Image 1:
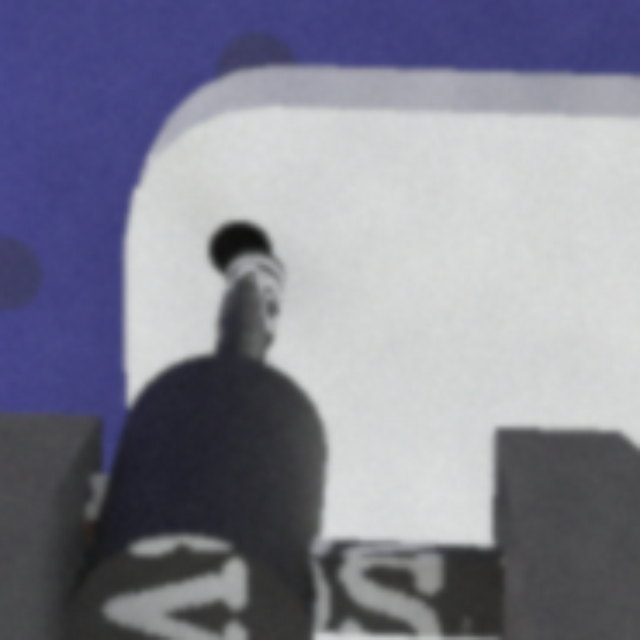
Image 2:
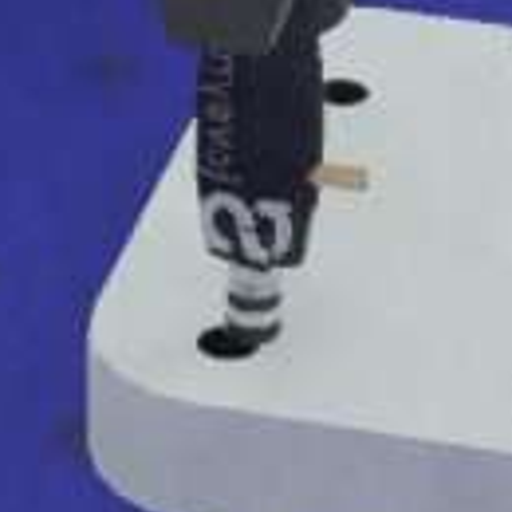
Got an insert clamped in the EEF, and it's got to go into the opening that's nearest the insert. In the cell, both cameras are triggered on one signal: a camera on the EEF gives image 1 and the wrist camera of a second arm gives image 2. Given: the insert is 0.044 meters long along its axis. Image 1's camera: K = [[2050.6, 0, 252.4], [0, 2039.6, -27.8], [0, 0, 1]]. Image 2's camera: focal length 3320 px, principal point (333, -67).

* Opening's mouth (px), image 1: (240, 251)
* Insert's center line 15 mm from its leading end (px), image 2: (259, 135)

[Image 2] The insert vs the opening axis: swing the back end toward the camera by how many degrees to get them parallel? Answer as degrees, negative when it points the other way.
0

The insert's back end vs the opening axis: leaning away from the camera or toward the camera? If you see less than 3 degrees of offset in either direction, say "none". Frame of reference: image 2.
none
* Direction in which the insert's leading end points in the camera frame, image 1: [0.07, -0.23, 0.97]
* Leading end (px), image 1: (256, 274)
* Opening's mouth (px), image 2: (228, 342)
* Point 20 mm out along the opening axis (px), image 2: (236, 79)
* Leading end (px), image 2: (252, 331)
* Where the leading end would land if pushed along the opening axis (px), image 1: (256, 271)

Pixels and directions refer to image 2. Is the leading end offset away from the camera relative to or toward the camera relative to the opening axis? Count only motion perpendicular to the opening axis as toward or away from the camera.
Away

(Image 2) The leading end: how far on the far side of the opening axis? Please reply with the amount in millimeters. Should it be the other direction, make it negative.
0.7
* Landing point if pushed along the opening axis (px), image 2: (252, 337)
